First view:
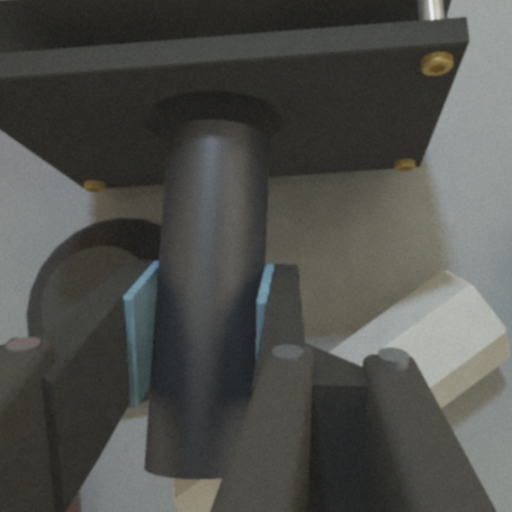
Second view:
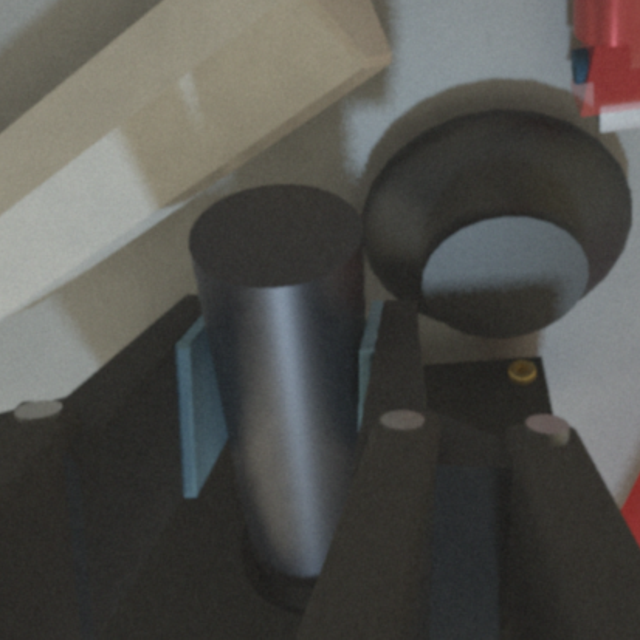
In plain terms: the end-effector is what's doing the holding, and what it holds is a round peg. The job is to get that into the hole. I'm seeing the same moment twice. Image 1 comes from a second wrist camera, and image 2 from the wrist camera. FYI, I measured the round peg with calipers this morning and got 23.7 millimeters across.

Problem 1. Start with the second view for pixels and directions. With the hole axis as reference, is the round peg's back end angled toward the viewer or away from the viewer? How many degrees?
1 deg away
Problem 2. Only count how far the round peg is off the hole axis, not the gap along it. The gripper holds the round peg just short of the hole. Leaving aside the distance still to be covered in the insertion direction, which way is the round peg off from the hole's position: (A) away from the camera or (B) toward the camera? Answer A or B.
B
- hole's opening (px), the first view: (215, 123)
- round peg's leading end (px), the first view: (219, 138)
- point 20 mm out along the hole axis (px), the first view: (216, 203)
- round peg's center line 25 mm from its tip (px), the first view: (213, 243)
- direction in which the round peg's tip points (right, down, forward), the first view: [0.03, -0.99, 0.17]
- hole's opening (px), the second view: (323, 534)
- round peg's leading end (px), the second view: (312, 530)
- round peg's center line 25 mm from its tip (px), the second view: (302, 450)
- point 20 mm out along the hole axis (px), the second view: (307, 478)
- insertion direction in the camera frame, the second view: [0.06, 0.74, 0.67]
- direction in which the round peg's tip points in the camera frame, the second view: [-0.02, 0.77, 0.64]
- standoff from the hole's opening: 5 mm
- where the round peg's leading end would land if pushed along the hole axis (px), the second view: (316, 542)
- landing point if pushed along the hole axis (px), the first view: (219, 119)
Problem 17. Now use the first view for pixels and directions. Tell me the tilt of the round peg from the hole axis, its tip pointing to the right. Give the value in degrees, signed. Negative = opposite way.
+4
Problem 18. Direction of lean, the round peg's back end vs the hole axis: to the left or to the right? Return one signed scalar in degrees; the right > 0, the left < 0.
-4
